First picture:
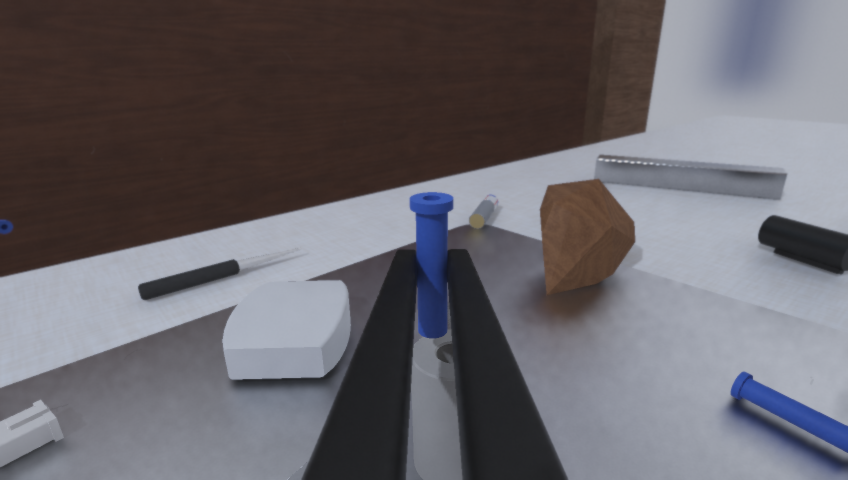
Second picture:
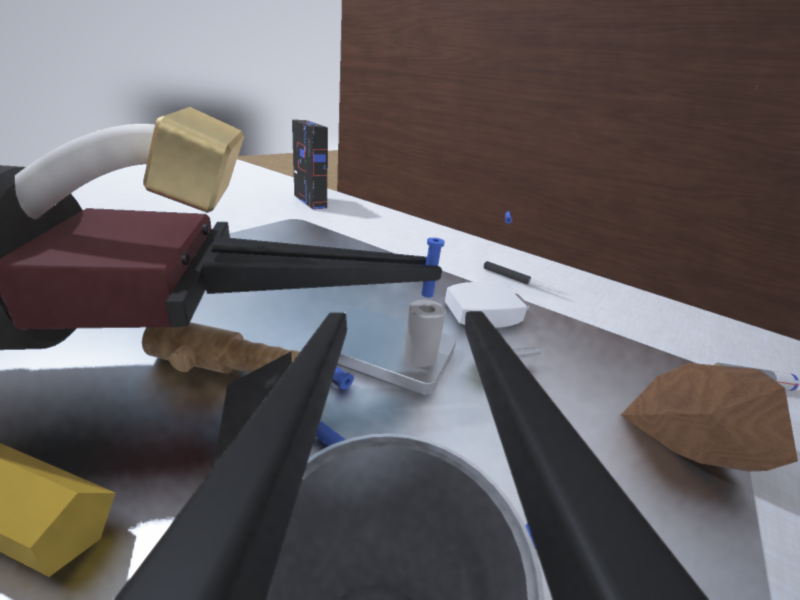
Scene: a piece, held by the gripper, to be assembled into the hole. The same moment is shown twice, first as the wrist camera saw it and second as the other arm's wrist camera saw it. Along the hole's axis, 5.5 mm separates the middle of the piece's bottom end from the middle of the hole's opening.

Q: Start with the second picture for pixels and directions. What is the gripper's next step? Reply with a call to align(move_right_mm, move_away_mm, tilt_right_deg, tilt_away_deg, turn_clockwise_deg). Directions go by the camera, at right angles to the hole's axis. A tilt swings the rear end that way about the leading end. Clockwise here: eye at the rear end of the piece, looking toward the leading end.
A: align(1.3, -4.4, 0, 0, 0)
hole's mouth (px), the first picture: (453, 351)
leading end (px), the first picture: (432, 330)
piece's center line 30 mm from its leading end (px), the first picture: (431, 198)
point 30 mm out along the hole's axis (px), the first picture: (454, 225)
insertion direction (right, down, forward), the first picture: [0.01, 0.93, 0.36]
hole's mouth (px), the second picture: (427, 308)
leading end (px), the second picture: (427, 294)
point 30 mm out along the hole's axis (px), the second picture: (436, 254)
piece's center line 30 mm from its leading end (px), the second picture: (435, 240)
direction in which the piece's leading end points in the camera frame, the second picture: [-0.10, 0.87, 0.49]
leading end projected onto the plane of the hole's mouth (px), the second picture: (425, 303)
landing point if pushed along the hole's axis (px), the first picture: (432, 351)
